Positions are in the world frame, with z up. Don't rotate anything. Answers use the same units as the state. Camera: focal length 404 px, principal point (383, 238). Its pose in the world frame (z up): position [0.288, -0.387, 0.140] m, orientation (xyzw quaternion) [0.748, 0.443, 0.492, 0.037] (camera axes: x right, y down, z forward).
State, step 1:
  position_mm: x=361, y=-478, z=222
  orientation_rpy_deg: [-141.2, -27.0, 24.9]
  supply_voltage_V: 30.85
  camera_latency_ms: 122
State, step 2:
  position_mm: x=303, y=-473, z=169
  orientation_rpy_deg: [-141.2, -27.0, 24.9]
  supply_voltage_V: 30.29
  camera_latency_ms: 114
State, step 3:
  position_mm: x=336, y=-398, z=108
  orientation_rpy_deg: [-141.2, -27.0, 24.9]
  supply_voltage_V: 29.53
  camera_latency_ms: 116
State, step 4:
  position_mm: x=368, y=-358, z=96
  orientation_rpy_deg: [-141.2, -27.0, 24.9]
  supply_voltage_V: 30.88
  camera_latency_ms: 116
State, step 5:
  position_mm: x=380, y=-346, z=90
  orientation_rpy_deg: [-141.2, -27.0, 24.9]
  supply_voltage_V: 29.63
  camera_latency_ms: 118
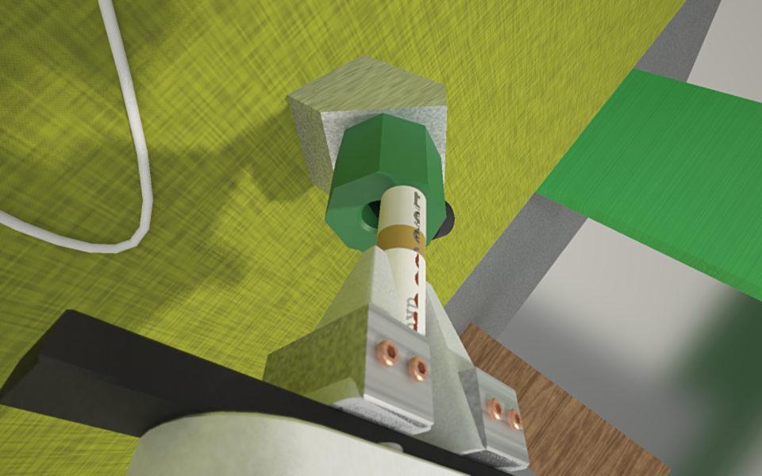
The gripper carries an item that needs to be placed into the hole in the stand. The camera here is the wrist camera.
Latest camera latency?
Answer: 118 ms
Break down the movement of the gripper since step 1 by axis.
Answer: x=19, y=132, z=-132
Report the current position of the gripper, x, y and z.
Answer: x=380, y=-346, z=90
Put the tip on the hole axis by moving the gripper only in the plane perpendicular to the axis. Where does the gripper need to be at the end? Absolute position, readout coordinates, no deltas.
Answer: x=395, y=-353, z=84
